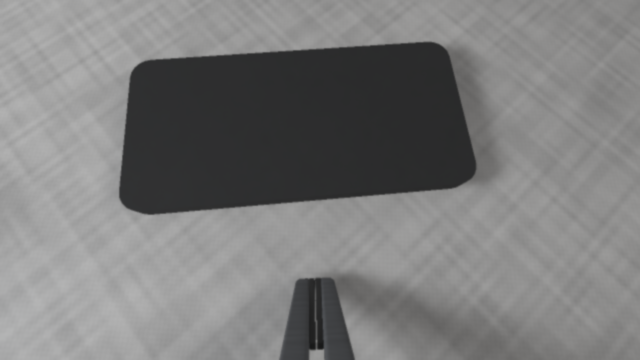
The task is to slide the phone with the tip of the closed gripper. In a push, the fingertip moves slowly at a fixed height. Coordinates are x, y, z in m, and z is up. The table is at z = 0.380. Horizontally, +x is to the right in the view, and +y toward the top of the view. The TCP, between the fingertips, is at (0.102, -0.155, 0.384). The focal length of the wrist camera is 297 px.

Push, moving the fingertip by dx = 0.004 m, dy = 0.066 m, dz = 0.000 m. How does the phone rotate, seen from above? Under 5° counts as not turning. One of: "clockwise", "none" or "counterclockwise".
counterclockwise

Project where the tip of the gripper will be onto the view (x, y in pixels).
(324, 138)

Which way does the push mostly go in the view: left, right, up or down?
up

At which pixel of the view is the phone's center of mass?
(297, 122)

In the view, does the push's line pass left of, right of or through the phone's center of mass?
Right of it

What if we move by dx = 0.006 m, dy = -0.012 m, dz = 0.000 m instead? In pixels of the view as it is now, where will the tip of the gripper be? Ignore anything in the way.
(329, 310)

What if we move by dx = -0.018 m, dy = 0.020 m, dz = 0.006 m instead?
(272, 231)
